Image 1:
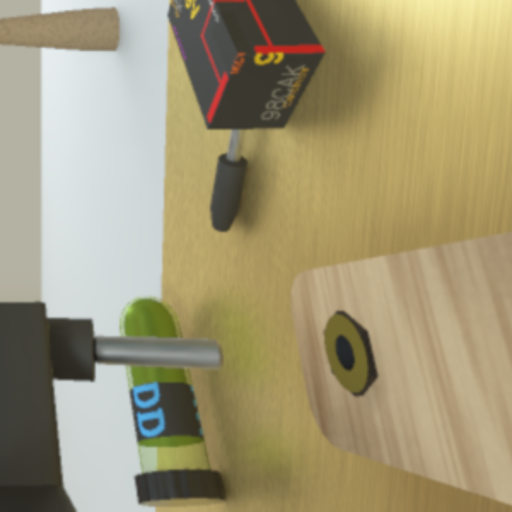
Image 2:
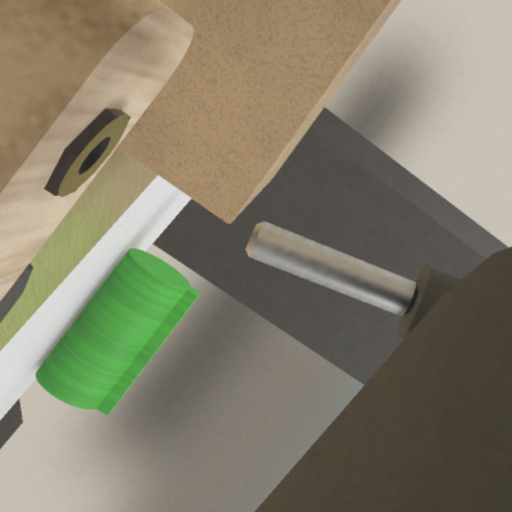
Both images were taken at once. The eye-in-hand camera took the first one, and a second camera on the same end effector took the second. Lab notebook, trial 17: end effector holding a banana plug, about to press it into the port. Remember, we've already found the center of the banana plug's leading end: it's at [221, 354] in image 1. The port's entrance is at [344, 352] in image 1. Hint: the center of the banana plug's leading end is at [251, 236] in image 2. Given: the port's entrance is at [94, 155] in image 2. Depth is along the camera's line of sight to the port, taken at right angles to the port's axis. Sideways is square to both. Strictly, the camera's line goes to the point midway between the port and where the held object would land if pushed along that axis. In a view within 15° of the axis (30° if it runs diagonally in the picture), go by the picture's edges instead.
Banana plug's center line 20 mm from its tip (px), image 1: [79, 349]
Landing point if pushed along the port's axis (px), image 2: [107, 137]

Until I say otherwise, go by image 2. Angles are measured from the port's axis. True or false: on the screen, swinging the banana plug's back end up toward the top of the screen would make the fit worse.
True

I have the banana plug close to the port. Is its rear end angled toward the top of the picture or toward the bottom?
Top
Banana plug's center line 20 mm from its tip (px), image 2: [430, 307]
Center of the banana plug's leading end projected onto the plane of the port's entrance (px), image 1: [336, 352]
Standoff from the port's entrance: 16.2 mm
